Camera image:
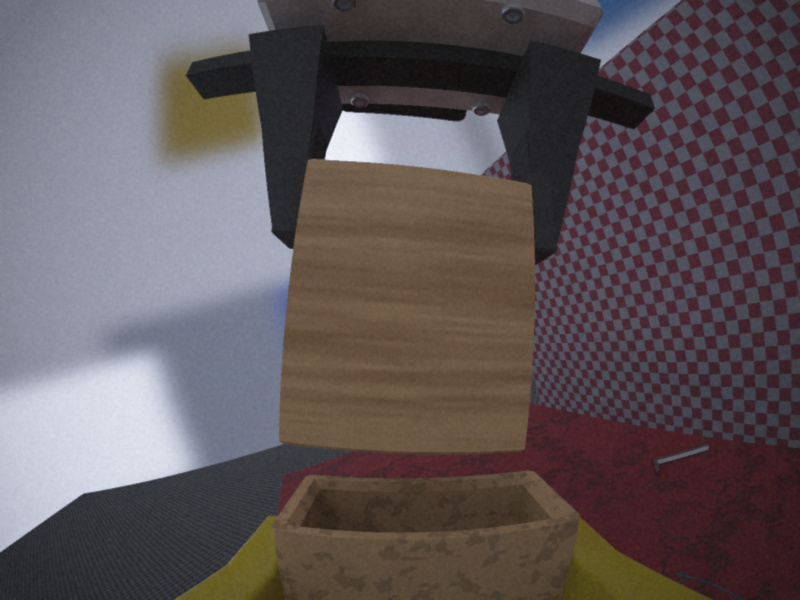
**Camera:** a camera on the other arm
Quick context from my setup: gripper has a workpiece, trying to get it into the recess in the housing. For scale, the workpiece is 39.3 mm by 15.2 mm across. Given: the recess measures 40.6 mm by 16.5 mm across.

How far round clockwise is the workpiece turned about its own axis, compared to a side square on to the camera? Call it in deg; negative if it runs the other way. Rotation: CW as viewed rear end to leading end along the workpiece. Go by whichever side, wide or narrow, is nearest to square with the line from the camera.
-6
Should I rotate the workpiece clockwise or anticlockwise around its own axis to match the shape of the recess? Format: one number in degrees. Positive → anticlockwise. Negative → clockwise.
-5
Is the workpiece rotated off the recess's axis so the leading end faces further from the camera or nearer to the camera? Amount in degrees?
1° nearer
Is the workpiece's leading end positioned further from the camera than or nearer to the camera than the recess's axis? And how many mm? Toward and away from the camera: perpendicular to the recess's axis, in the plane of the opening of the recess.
3 mm further
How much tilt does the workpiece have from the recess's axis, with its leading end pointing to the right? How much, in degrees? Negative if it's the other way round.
-4
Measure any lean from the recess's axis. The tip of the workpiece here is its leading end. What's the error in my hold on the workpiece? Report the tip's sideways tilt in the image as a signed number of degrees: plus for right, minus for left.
-4°
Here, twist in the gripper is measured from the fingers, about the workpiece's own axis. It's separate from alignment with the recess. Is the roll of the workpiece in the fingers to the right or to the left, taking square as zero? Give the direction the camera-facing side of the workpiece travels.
Right
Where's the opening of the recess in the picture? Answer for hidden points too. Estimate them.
(426, 503)
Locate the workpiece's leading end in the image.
(401, 441)
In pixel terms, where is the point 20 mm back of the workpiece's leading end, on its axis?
(409, 327)
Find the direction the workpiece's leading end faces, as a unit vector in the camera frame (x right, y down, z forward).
[-0.07, 0.99, -0.13]
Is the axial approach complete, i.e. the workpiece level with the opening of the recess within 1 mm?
No
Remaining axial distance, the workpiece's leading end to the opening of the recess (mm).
11 mm
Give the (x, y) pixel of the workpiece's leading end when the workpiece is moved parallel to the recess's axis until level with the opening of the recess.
(401, 495)
